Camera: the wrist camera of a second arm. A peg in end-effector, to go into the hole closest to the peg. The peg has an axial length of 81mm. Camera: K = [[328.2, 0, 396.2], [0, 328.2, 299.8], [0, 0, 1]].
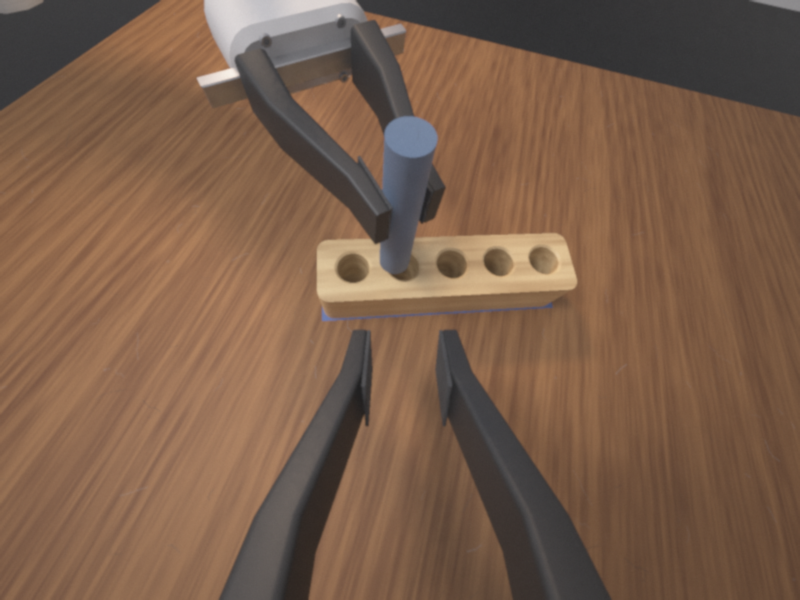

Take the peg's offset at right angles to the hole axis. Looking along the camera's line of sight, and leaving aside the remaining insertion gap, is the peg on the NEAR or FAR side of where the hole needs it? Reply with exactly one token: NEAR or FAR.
NEAR
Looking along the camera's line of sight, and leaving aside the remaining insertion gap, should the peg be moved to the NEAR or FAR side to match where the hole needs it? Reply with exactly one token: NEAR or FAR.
FAR
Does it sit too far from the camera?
No.
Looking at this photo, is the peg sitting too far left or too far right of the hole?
It's sitting too far left.
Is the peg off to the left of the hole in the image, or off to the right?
It's off to the left.
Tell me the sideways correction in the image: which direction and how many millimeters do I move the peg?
Right, 6 mm
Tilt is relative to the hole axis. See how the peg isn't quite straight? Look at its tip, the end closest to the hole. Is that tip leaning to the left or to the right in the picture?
Right
